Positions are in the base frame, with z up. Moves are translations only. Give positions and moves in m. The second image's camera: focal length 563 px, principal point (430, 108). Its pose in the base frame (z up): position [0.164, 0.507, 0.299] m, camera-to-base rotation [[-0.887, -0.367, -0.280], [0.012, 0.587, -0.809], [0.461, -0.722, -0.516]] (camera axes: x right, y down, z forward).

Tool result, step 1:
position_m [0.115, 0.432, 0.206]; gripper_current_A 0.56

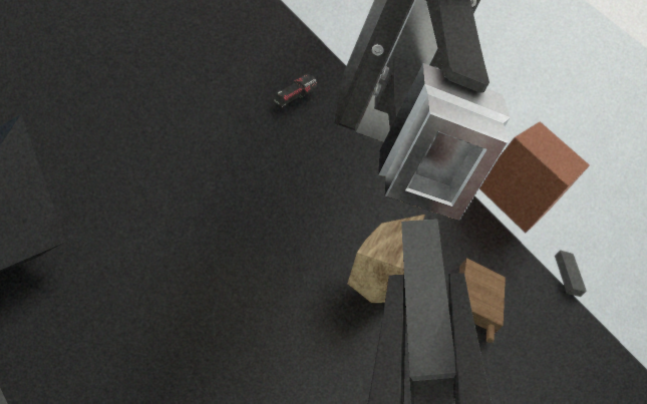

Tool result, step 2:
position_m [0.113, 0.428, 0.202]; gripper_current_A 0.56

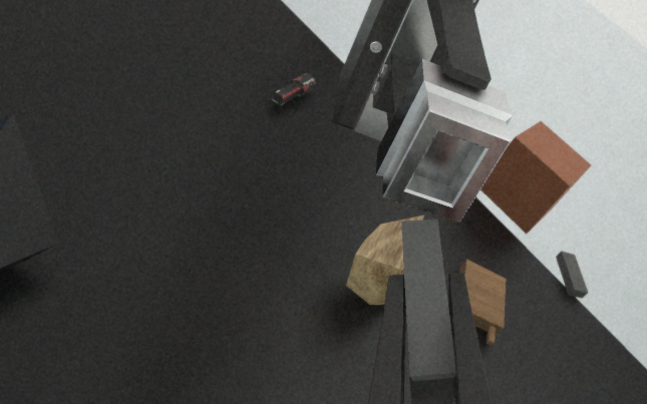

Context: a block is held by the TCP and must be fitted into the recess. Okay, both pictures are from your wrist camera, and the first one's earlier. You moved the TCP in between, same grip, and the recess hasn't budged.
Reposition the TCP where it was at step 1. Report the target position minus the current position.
[0.002, 0.004, 0.004]
